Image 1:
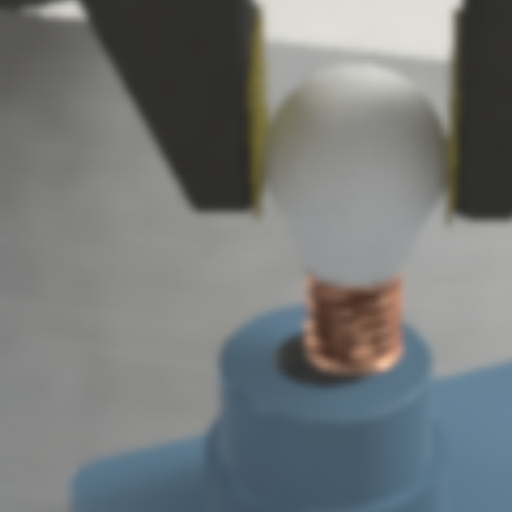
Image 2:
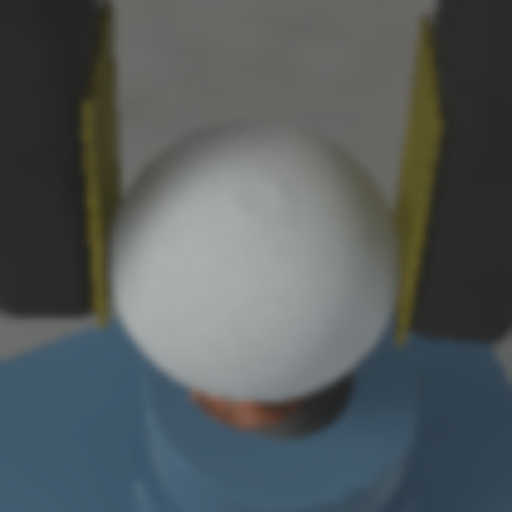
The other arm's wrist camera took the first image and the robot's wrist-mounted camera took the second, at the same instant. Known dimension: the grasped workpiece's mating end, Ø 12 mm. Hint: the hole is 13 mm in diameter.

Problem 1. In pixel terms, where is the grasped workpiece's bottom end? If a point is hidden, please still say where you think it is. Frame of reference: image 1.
(353, 353)

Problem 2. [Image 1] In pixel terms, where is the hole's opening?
(326, 357)

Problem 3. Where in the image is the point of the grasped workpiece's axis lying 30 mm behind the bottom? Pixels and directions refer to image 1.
(356, 124)

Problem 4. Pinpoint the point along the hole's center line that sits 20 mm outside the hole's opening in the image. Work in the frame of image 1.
(326, 214)

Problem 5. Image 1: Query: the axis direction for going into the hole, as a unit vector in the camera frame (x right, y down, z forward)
[-0.01, 0.90, 0.44]

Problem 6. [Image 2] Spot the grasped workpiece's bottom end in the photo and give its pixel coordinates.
(249, 373)

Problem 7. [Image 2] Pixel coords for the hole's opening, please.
(284, 377)

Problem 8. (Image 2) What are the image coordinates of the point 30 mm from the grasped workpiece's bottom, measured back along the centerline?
(256, 237)

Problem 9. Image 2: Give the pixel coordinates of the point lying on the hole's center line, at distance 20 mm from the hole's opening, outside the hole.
(296, 273)

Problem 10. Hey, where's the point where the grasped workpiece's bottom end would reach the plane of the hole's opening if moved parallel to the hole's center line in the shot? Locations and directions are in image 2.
(249, 376)

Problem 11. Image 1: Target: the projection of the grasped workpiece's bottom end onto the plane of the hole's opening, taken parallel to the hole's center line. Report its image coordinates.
(353, 357)

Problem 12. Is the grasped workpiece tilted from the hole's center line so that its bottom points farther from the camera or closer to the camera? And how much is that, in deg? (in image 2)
Farther, 5.6°

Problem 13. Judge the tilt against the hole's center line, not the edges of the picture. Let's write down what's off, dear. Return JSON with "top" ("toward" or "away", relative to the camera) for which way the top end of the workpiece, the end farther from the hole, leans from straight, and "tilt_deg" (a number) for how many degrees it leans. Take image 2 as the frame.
{"top": "toward", "tilt_deg": 5.6}

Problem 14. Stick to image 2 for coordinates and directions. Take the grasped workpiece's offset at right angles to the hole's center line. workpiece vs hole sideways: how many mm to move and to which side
3.3 mm, right

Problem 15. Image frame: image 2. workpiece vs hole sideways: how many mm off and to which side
3.3 mm, left

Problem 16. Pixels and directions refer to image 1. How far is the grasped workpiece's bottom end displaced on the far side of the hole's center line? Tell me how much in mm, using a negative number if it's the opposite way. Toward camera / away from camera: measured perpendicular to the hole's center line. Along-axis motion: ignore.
0.0
